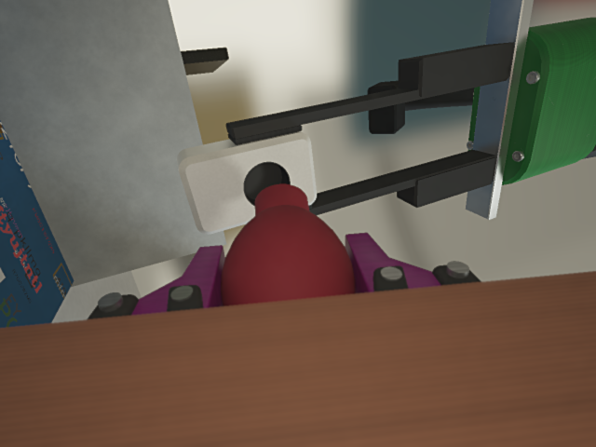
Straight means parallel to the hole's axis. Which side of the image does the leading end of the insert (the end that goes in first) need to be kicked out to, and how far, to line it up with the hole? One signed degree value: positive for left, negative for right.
13°
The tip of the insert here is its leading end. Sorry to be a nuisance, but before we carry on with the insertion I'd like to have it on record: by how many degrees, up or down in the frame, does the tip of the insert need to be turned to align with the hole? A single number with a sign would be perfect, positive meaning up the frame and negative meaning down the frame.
-32°
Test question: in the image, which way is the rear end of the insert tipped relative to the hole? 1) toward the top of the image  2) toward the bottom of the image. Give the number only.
2
